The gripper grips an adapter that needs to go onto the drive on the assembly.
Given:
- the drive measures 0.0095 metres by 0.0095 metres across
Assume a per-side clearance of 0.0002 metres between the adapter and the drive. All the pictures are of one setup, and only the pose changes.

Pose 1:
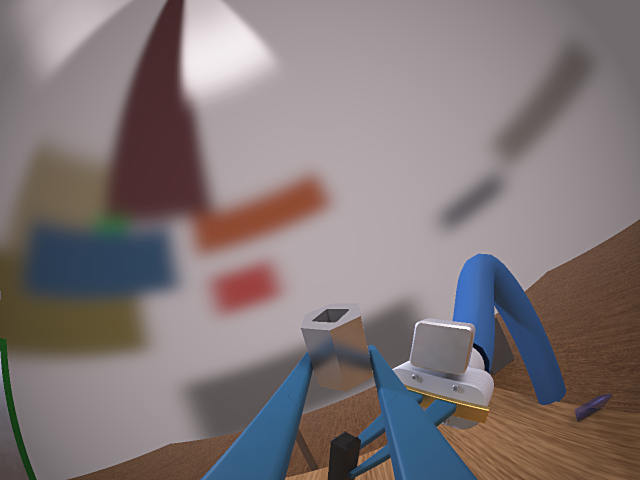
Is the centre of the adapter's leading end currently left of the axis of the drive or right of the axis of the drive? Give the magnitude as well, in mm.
2.5 mm left

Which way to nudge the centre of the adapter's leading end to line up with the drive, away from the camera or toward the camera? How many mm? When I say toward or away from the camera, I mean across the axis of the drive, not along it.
1.9 mm toward

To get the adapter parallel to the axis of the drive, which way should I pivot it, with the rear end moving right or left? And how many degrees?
14.3° right

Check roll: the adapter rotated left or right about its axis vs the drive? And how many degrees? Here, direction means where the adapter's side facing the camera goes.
10.6° right

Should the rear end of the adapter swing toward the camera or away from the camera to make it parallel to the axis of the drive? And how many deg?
9.4° away
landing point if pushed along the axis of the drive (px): (340, 434)
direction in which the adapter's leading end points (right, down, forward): [0.24, 0.96, 0.11]
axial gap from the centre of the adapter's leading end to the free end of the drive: 31.8 mm

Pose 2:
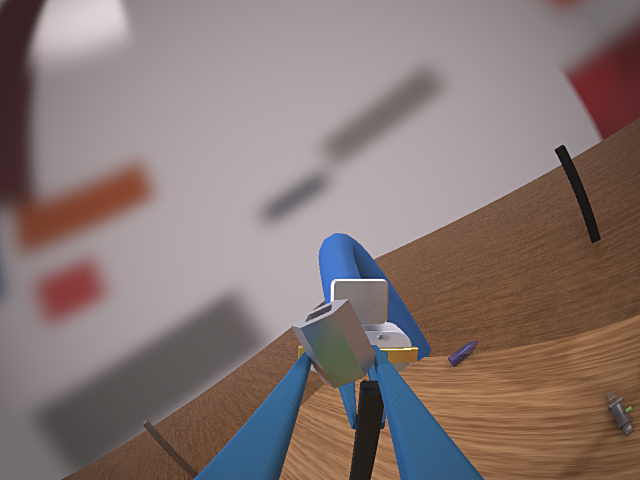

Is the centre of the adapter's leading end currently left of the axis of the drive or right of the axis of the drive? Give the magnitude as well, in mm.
9.4 mm left

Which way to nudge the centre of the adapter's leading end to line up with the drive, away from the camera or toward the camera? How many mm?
2.5 mm away

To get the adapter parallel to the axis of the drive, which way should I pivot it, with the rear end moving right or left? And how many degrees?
27.4° right

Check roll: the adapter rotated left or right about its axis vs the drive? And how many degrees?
1.1° right
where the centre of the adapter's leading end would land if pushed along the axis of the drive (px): (348, 385)
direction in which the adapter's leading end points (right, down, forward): [0.45, 0.89, -0.05]
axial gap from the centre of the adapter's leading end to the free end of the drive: 7.1 mm

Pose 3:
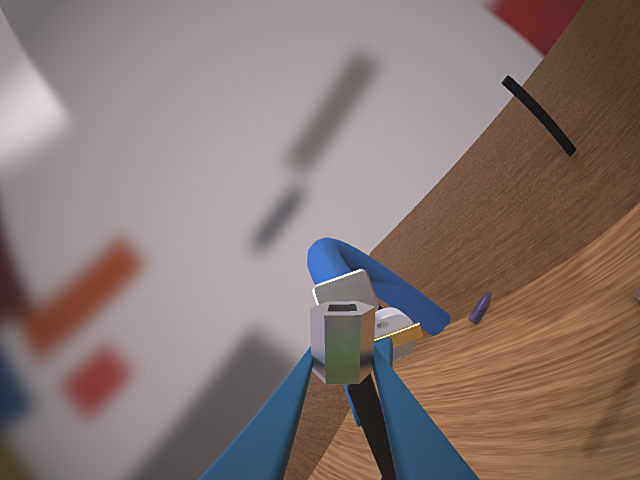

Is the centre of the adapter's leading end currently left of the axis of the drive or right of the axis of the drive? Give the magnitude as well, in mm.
4.6 mm left

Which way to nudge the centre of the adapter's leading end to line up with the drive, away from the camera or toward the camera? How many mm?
0.8 mm toward

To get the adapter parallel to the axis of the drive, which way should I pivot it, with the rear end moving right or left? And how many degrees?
17.8° left

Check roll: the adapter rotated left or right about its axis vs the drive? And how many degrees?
0.0°

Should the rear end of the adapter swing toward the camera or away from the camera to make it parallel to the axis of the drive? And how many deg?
2.8° away
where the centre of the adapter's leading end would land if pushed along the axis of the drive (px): (345, 380)
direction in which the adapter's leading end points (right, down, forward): [0.03, 1.00, 0.00]
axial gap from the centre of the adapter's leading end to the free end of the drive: 4.2 mm

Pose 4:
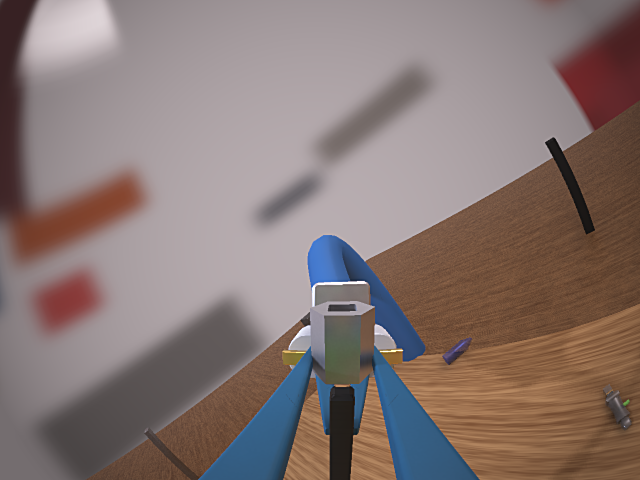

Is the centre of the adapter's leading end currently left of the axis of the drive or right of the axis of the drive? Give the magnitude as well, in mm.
0.0 mm

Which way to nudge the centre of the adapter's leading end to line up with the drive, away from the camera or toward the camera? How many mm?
0.0 mm

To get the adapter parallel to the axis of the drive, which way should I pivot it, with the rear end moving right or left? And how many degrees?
0.0°

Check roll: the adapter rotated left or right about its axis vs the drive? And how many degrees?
0.0°

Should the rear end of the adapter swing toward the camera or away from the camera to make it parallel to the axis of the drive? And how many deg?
0.0°
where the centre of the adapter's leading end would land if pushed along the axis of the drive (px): (342, 390)
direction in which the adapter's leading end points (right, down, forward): [0.03, 1.00, 0.00]
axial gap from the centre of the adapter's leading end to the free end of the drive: 8.7 mm

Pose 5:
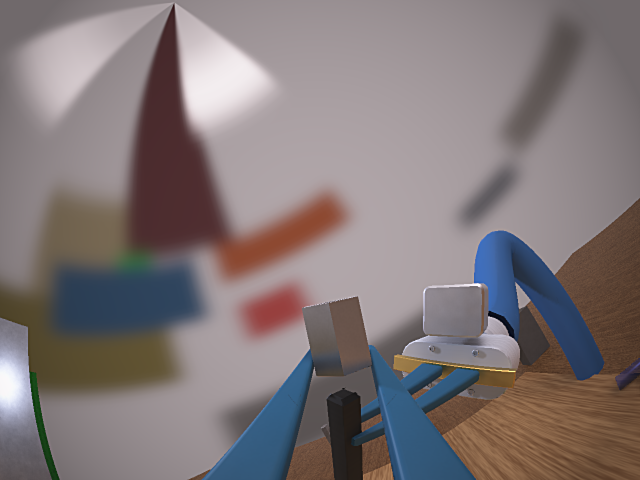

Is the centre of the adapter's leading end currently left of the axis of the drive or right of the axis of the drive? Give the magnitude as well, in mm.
1.2 mm right

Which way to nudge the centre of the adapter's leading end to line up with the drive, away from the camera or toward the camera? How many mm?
0.7 mm toward

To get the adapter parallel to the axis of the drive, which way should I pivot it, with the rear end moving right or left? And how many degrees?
7.2° right

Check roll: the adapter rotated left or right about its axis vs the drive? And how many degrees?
16.0° right

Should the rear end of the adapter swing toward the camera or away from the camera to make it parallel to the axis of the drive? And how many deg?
7.6° toward
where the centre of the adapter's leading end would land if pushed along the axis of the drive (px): (346, 392)
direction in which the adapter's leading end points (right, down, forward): [0.20, 0.96, -0.21]
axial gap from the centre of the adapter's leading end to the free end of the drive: 10.9 mm

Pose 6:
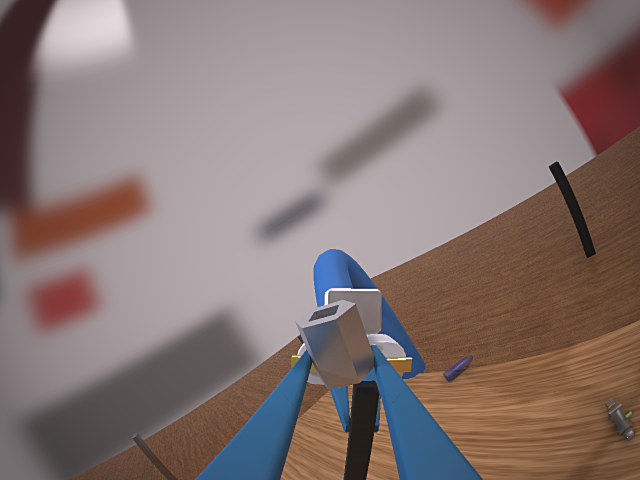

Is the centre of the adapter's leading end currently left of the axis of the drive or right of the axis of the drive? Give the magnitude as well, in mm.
7.5 mm left

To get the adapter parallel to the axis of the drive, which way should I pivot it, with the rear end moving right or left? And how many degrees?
20.5° right

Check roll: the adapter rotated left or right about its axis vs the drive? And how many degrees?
7.9° left

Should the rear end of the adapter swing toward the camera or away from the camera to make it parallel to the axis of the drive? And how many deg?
9.2° away
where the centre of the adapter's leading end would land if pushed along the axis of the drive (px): (346, 384)
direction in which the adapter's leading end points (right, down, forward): [0.35, 0.94, 0.02]
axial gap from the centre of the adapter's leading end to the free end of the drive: 5.5 mm

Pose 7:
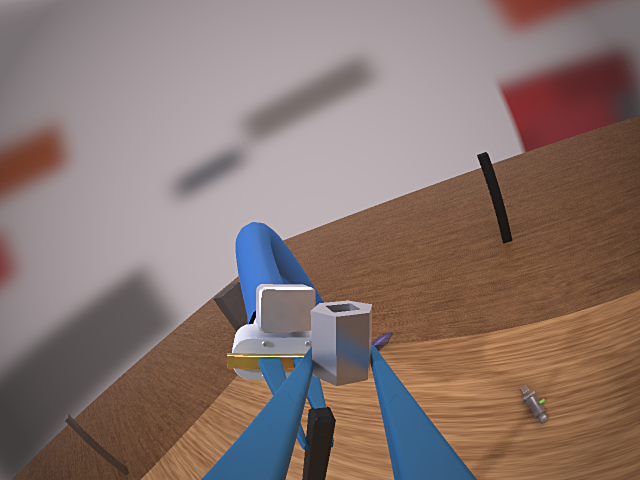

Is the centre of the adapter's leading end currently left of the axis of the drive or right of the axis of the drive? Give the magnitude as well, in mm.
5.8 mm right

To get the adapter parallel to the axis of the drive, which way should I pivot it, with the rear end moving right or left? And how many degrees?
6.3° right

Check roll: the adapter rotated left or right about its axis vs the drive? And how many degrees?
0.5° right

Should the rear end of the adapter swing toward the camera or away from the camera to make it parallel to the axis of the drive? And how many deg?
3.2° toward
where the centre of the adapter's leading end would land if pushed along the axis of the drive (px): (336, 413)
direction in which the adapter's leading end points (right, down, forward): [0.03, 1.00, 0.00]
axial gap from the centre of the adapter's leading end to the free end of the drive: 21.5 mm

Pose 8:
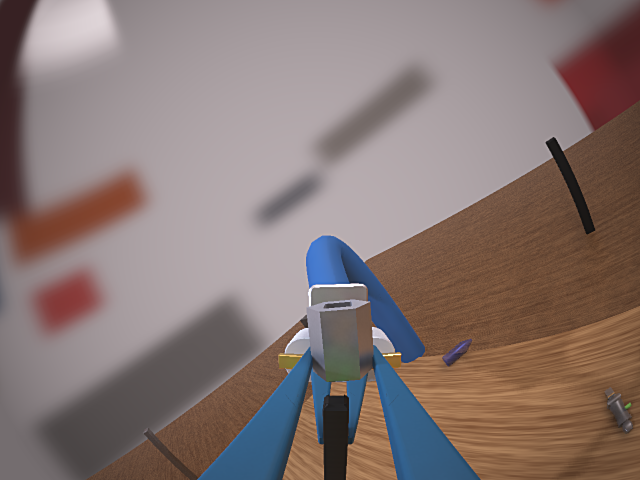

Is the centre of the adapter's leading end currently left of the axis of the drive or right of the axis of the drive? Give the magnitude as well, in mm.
2.6 mm right

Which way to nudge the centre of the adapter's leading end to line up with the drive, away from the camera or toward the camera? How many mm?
4.6 mm toward

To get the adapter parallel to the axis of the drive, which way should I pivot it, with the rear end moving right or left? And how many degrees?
4.3° right

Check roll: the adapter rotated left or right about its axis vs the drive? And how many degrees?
0.0°

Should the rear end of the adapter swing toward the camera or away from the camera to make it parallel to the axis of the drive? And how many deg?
4.2° toward
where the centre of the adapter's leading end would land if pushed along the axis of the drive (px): (343, 392)
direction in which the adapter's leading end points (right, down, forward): [0.09, 0.99, -0.08]
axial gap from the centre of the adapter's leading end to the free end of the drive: 10.5 mm
